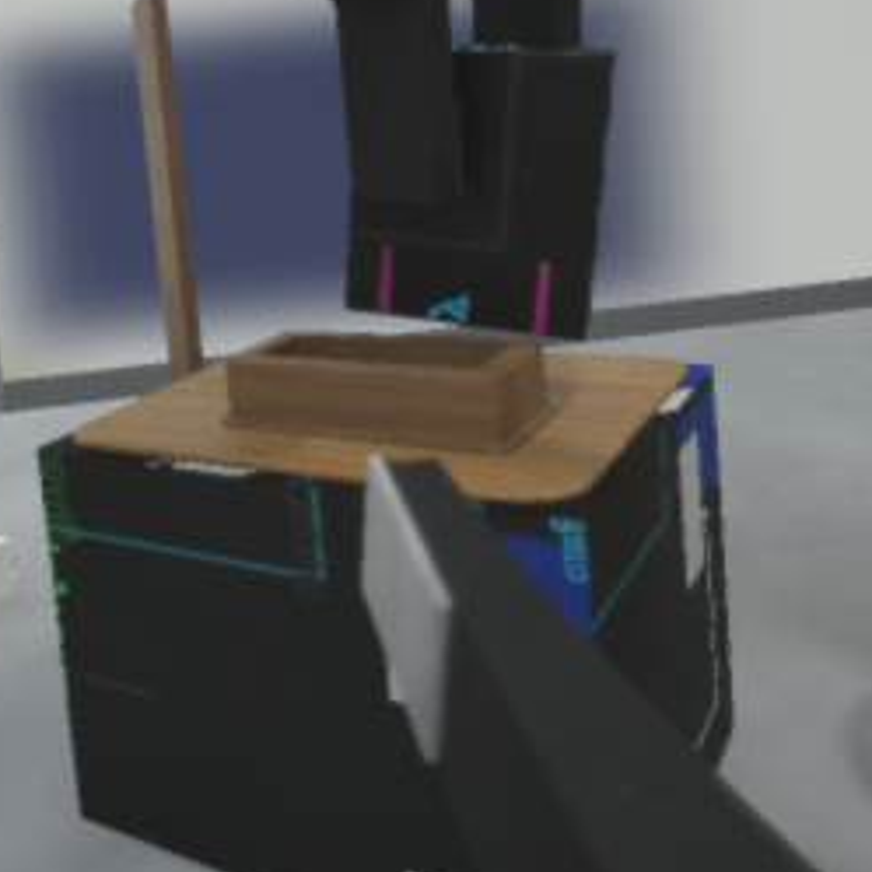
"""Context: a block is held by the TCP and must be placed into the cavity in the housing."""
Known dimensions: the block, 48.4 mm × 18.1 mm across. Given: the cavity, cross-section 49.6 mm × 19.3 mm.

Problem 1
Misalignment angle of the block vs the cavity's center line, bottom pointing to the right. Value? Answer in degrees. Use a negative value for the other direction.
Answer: -8

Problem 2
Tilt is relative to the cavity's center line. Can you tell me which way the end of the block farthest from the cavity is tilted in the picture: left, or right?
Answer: Right

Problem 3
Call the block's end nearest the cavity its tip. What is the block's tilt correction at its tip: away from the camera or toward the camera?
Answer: The tip needs 5° toward the camera.

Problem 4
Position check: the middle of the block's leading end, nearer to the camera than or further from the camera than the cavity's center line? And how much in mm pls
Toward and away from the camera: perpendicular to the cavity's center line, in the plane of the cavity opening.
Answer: Hard to tell from this view: somewhere between 5.0 mm further and 19.0 mm further. I'd look again from closer, or from another side.

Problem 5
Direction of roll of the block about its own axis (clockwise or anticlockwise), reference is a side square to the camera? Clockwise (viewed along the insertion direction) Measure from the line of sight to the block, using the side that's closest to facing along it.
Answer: Clockwise

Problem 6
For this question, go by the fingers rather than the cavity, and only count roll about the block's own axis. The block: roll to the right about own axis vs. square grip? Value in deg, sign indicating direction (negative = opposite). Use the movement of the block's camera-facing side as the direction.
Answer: 28

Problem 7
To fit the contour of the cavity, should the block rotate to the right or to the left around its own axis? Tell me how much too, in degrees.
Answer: Left, 12°

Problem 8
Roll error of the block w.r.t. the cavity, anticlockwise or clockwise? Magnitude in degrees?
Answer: Anticlockwise, 12°
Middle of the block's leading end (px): (466, 314)
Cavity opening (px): (378, 350)
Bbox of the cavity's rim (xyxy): [253, 335, 512, 368]
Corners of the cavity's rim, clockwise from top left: (253, 355), (296, 335), (512, 344), (477, 368)
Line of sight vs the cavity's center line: 77°
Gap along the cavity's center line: 4.1 mm
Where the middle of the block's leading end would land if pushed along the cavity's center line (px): (468, 333)
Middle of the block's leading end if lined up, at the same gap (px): (376, 331)
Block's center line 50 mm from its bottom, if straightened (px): (448, 81)
